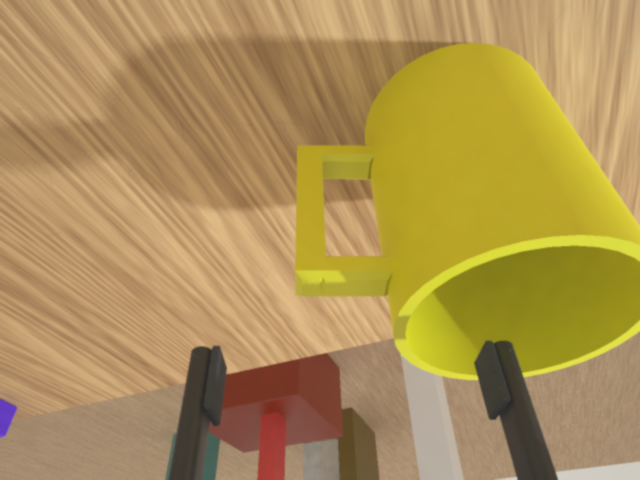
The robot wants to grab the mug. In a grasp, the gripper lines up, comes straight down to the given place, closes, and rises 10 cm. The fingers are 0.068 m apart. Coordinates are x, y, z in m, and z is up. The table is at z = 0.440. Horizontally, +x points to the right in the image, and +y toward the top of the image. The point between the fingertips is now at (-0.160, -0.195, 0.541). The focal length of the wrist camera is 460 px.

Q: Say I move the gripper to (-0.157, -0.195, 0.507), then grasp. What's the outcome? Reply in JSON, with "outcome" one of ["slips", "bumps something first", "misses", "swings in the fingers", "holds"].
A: {"outcome": "holds"}

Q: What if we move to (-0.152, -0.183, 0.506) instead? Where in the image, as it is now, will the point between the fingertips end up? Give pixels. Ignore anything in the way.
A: (370, 227)

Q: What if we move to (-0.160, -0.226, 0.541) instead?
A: (346, 401)

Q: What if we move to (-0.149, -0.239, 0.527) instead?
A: (372, 378)

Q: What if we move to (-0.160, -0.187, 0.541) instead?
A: (353, 338)
